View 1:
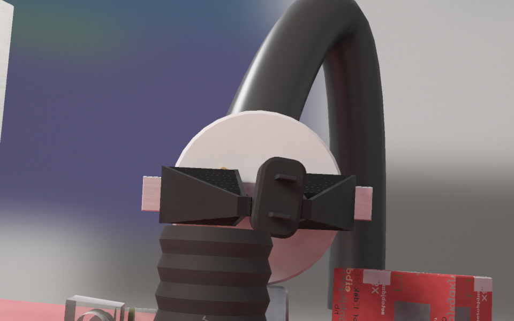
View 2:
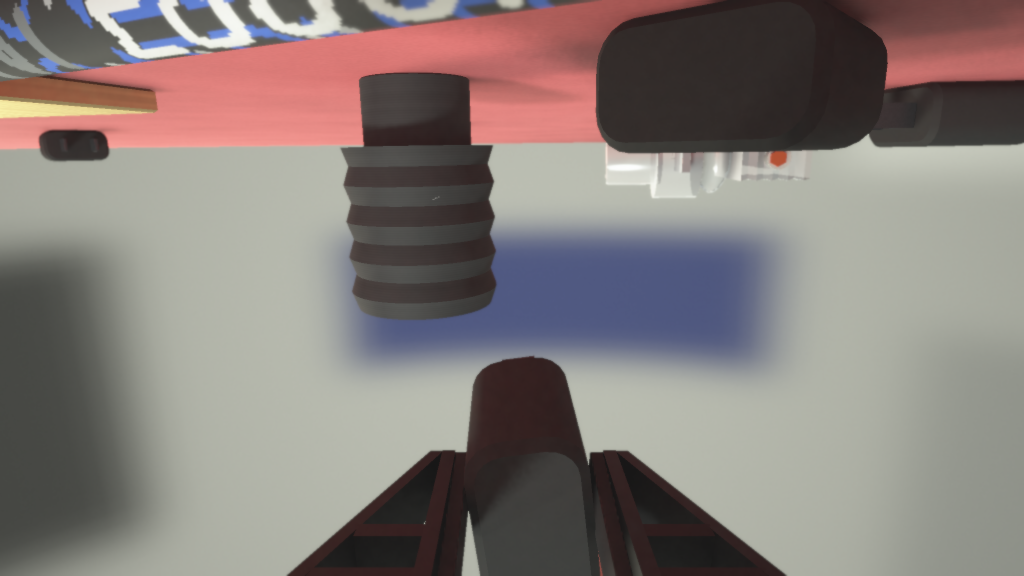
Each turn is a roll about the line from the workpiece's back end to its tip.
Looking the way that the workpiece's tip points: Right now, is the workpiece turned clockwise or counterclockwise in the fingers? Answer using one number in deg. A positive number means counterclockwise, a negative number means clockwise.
+7.2

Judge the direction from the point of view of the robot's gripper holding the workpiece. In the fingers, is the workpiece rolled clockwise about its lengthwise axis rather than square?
no
